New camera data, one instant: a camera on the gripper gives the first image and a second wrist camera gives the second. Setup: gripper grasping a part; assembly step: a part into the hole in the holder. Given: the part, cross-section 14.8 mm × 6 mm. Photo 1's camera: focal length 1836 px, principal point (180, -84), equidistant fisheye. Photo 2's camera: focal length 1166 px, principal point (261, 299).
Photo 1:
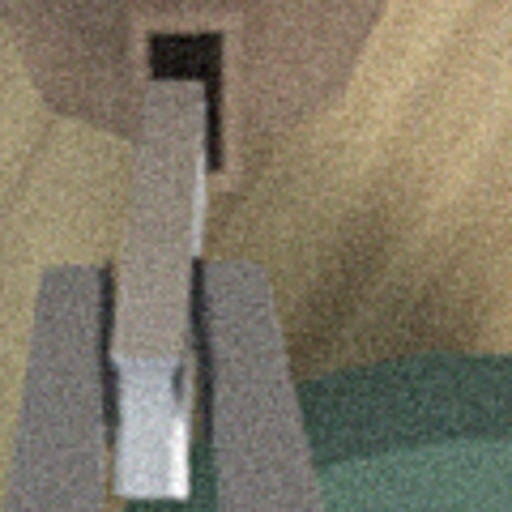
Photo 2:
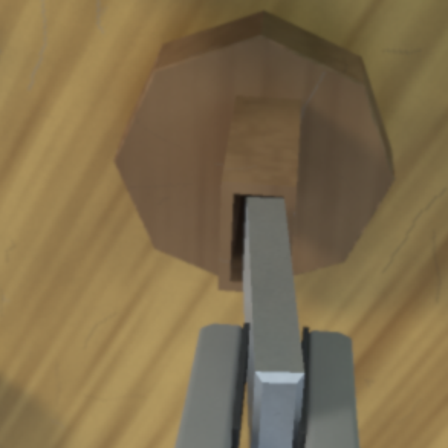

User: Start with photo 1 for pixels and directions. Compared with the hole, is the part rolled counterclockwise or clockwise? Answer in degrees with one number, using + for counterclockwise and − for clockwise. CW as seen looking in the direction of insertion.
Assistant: 0
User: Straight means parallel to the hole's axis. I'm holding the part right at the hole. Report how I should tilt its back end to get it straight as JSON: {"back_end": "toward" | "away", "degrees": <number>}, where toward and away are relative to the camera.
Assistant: {"back_end": "toward", "degrees": 5}
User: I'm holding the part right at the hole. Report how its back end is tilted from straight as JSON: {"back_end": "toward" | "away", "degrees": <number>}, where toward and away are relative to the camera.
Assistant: {"back_end": "away", "degrees": 5}
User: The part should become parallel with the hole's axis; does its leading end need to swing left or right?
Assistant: left
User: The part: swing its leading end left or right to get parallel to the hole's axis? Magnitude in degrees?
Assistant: 5 deg left
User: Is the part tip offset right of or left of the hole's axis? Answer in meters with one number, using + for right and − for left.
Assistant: -0.0014
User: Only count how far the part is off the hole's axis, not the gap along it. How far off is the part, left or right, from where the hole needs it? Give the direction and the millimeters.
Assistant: 1.4 mm left
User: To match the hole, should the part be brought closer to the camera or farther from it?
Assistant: Closer
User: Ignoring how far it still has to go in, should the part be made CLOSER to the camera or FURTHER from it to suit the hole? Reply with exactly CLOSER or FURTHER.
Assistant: CLOSER
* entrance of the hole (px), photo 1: (186, 103)
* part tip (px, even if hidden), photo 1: (176, 138)
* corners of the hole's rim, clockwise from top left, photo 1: (147, 32), (223, 30), (224, 173), (150, 175)
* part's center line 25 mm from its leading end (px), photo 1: (165, 256)
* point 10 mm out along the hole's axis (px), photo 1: (189, 138)
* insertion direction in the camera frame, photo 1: [-0.03, -0.27, 0.96]
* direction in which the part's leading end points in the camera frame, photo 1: [0.04, -0.36, 0.93]
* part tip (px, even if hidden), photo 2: (263, 237)
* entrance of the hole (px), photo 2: (256, 240)
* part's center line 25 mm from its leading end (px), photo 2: (268, 311)
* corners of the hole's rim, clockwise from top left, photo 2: (233, 193), (283, 196), (277, 284), (229, 281)
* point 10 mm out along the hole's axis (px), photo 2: (252, 271)
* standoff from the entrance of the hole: 0.0034 m
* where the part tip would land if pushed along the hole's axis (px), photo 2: (264, 226)
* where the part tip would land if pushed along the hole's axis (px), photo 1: (175, 126)
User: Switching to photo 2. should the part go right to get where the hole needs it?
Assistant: no
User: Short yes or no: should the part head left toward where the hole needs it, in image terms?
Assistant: Yes
